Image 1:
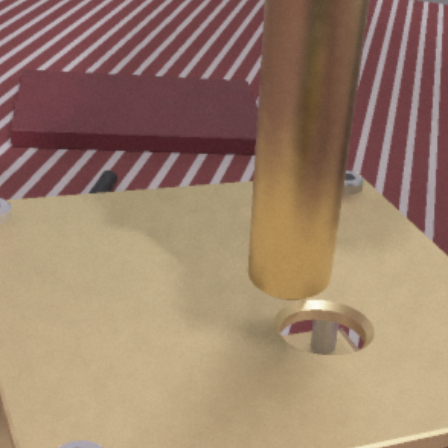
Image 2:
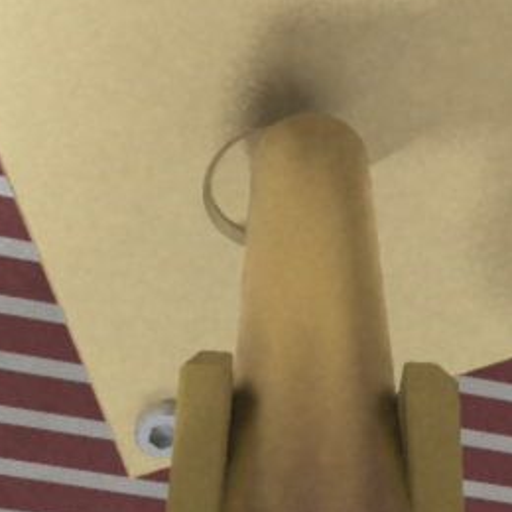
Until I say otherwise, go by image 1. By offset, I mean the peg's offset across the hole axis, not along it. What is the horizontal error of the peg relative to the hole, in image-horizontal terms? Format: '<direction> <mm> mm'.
left 5.5 mm
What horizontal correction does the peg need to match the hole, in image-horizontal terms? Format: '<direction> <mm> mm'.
right 5.5 mm
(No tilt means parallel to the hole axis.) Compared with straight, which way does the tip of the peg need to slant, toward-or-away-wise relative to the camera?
Toward the camera
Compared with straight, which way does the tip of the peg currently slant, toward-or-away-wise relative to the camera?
Away from the camera
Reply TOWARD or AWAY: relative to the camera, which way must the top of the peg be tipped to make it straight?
AWAY
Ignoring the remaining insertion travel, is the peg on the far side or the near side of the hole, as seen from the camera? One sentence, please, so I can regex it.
It is on the far side.
